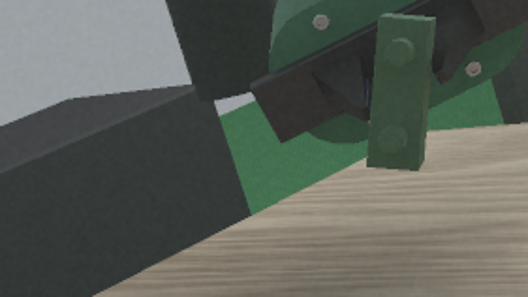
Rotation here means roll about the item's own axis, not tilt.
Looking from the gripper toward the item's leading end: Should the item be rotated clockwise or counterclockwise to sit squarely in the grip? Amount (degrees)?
clockwise, 32°

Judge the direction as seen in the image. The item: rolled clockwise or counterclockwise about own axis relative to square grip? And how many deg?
clockwise, 32°

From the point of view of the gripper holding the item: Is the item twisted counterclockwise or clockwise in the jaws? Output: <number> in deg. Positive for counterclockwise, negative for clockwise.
32

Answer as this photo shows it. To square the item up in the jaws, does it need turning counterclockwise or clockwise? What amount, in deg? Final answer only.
counterclockwise, 32°
